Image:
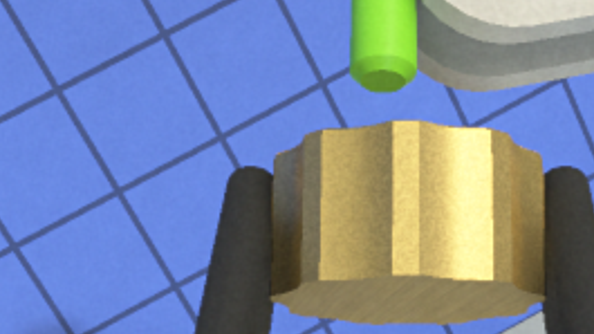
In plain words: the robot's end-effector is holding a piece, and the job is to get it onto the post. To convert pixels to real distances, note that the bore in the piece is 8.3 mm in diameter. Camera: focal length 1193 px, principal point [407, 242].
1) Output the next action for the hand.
Swing the piece's tail end 10° toward the camera, pivoting on its leading end. Shift the piece 2.9 mm left and 1.7 mm away from the camera. Then push it straight on.
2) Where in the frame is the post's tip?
[383, 81]
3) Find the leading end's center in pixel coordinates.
[408, 162]
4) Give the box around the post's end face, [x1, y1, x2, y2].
[360, 69, 405, 93]
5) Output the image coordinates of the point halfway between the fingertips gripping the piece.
[407, 214]
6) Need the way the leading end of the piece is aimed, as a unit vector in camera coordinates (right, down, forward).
[0.00, -0.97, 0.23]
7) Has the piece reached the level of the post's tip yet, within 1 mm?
no
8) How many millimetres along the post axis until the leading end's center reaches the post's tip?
11.6 mm
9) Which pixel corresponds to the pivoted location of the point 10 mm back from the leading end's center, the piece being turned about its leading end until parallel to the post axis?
[408, 243]
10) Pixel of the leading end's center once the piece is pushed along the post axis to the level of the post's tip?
[407, 74]
